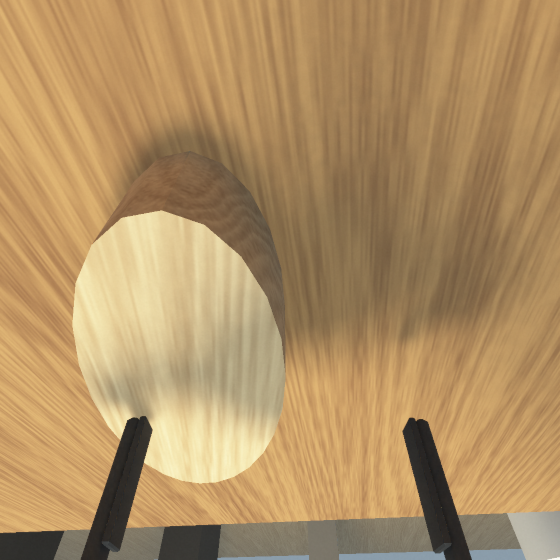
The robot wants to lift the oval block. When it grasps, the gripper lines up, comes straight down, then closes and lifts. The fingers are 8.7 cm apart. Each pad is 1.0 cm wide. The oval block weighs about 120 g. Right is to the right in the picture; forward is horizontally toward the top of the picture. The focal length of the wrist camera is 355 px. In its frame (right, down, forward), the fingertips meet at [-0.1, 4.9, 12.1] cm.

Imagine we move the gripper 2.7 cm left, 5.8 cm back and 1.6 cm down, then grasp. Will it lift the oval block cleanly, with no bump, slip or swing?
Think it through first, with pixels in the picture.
Open fingertips: [132, 446] and [311, 447]
Their height above the table: 1.5 cm
Way in: clear.
The fingers overlap it by 1.4 cm from their tips.
They meet a corner or a slope.
That's too steep for friction to hold.
Answer: No.
